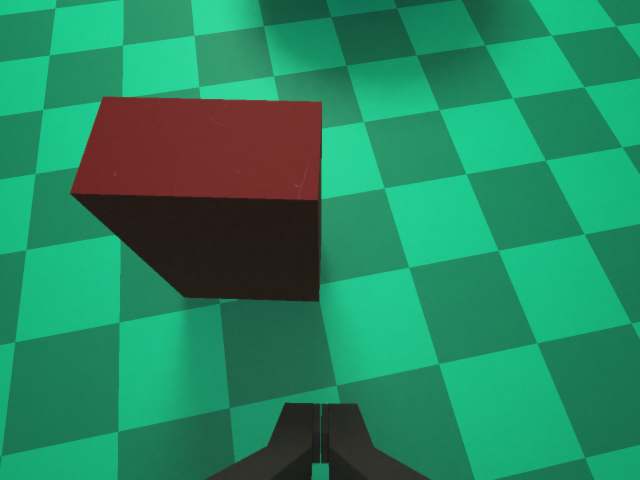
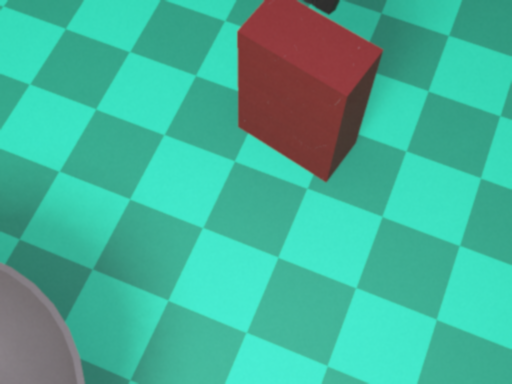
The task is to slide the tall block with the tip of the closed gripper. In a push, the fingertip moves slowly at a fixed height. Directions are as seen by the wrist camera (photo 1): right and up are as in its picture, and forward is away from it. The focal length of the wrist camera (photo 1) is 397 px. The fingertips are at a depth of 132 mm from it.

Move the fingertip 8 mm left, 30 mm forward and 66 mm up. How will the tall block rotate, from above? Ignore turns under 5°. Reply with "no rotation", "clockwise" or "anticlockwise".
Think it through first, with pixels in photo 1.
The push goes from (320, 417) to (301, 222).
In photo 1, it goes mostly up.
The center of mass is at (236, 223). Projected to the push's height, it's at (243, 239).
The push's line passes right of the center of mass.
Pushing up, right of the center of mass, turns it counterclockwise.
Answer: anticlockwise

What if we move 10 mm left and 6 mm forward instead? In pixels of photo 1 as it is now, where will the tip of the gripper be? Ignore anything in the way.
(292, 409)

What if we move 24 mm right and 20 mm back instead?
(408, 449)

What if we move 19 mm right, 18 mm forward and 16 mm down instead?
(371, 438)

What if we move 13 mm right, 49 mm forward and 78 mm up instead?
(349, 198)

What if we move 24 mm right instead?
(392, 417)

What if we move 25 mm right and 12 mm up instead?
(397, 379)
